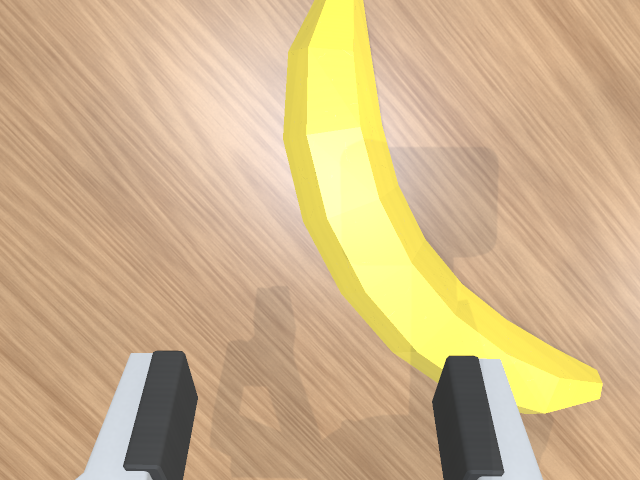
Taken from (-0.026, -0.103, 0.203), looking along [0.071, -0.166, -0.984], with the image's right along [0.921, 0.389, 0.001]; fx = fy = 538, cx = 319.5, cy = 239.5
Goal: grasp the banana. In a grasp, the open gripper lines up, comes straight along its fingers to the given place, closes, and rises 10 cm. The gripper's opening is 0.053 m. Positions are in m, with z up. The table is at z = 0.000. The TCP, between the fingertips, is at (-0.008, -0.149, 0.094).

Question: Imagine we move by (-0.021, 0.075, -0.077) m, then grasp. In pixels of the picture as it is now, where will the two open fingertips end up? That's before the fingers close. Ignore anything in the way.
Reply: (267, 56) and (428, 59)

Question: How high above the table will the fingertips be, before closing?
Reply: 0.017 m

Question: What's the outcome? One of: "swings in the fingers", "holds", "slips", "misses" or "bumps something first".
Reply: holds

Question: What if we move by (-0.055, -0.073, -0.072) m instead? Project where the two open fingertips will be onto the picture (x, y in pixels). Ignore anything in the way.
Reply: (25, 408) and (172, 411)

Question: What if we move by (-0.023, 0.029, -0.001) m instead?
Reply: (136, 212) and (394, 216)

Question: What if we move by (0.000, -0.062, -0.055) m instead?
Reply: (165, 464) and (324, 467)
